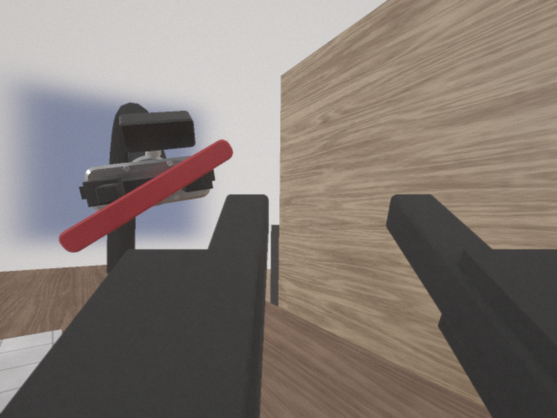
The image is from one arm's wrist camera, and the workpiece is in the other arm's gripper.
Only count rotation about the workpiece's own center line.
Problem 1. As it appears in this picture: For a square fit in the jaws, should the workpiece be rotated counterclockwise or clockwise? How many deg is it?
23.5° clockwise
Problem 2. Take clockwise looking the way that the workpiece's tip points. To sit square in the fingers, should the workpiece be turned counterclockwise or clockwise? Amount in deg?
23.5° counterclockwise
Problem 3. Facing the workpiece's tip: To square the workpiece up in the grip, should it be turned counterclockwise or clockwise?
clockwise
